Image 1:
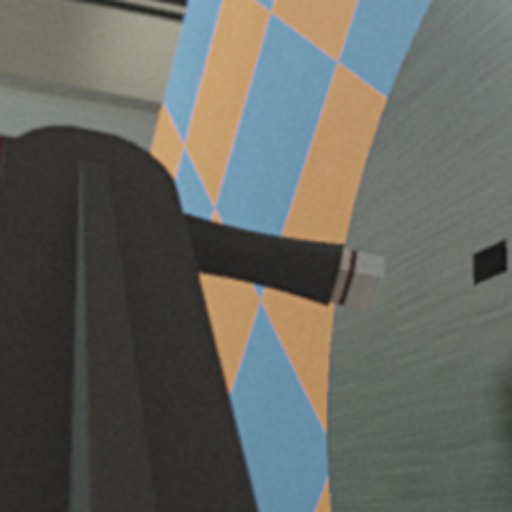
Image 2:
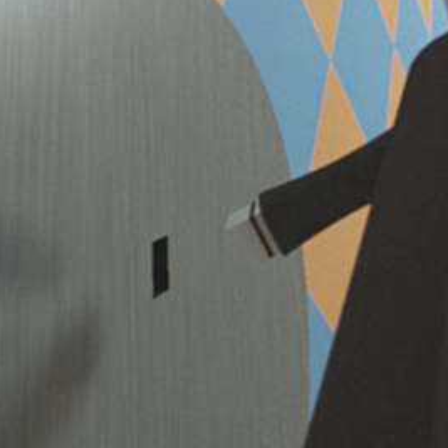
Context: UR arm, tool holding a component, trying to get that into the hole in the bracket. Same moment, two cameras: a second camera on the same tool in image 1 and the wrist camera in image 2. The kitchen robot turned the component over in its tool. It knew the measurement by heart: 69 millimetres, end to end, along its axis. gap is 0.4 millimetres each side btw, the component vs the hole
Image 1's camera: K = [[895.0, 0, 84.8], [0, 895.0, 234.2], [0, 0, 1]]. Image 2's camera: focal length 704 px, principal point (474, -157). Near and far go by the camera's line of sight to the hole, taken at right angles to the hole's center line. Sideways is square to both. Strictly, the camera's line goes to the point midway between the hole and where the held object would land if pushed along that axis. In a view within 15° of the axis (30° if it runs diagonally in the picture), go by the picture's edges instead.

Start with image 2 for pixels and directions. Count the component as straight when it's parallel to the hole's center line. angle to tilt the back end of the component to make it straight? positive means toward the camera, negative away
+6°
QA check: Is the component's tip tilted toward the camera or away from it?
The tip is tilted 6° toward the camera.
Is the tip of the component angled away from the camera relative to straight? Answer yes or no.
no
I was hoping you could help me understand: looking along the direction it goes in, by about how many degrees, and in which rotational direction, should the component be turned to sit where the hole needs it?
24° clockwise
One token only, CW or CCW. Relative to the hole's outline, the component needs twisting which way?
CW
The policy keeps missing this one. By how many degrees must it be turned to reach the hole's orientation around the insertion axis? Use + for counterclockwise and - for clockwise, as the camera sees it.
-24°
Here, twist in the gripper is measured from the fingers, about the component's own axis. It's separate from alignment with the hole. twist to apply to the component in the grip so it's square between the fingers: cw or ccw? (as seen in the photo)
ccw
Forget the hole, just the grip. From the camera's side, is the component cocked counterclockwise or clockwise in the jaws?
clockwise
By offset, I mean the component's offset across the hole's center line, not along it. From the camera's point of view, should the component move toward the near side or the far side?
Toward the far side.
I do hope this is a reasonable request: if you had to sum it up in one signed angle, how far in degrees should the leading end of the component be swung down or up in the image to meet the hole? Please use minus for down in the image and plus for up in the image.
+19°
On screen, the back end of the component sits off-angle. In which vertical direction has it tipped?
Up
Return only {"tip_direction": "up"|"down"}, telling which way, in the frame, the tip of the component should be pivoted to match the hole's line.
{"tip_direction": "up"}
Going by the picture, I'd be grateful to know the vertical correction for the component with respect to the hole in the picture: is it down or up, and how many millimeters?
Down, 1.4 mm
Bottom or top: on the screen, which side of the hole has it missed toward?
top
